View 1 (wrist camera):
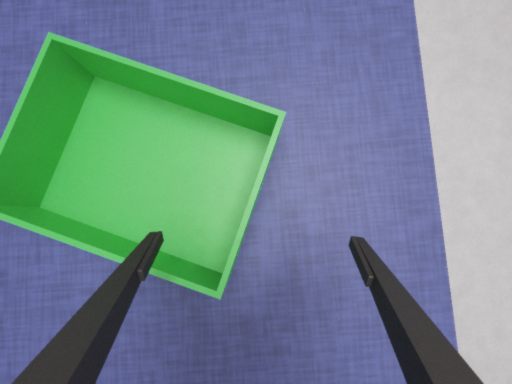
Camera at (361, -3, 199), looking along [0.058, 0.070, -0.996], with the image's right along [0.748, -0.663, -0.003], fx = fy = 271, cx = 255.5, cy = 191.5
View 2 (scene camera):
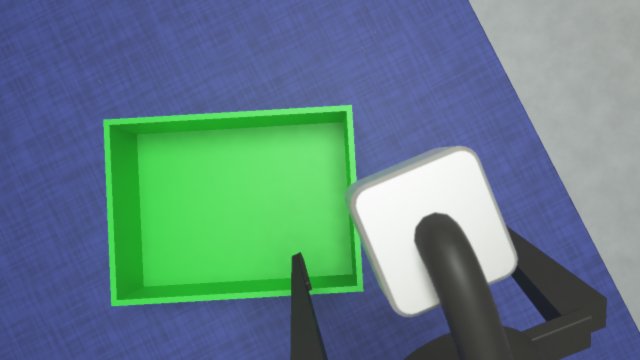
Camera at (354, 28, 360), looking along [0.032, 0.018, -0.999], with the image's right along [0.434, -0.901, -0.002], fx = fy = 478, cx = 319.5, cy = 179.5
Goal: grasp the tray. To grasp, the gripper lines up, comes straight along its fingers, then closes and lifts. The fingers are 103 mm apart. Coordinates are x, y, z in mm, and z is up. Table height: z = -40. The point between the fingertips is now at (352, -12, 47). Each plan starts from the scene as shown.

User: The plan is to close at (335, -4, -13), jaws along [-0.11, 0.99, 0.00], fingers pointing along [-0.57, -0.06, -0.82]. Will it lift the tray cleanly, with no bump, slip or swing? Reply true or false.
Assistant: true

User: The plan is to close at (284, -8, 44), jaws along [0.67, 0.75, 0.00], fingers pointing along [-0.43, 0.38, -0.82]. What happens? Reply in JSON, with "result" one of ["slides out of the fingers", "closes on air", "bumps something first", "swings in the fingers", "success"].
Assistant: {"result": "closes on air"}

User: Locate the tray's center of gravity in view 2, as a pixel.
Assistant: (240, 204)

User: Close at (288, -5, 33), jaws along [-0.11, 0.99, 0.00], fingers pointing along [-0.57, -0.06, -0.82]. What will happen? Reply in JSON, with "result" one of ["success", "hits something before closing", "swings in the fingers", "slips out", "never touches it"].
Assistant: {"result": "never touches it"}

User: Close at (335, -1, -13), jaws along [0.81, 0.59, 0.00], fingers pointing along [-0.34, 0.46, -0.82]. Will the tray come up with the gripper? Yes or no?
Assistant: No

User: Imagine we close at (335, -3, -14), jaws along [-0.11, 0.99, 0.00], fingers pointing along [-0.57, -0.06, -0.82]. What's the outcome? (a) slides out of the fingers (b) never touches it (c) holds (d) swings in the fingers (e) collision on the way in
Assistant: c
